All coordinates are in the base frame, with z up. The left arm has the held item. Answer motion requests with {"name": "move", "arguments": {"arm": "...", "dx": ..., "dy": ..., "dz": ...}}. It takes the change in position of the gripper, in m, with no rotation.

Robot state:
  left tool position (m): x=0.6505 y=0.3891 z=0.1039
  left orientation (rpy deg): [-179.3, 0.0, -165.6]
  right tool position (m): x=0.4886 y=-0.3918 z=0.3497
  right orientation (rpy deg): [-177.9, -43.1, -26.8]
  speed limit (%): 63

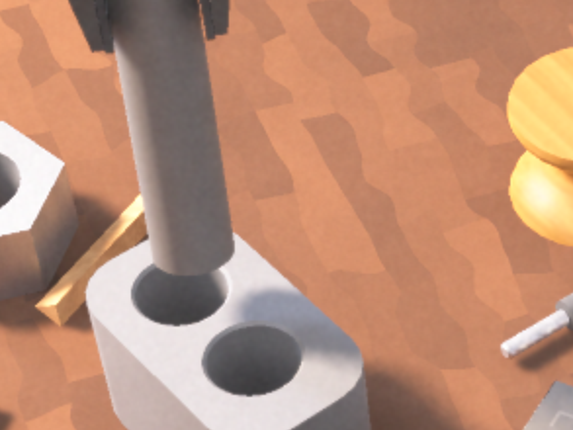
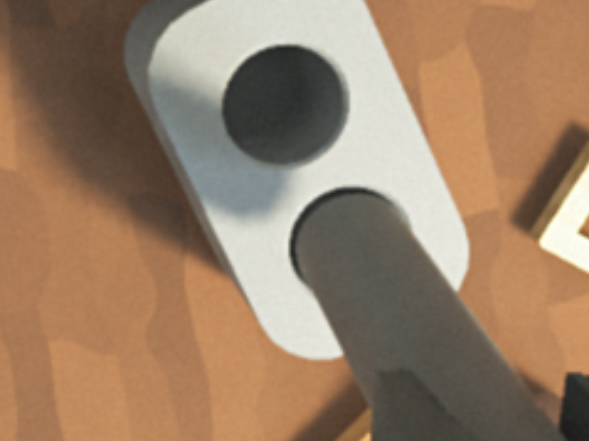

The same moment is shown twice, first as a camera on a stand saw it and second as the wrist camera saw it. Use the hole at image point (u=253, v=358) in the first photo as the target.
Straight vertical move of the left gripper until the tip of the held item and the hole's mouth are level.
{"name": "move", "arguments": {"arm": "left", "dx": 0.0000, "dy": 0.0000, "dz": -0.0144}}
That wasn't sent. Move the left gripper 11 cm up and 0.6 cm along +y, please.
{"name": "move", "arguments": {"arm": "left", "dx": 0.0000, "dy": 0.0060, "dz": 0.1100}}
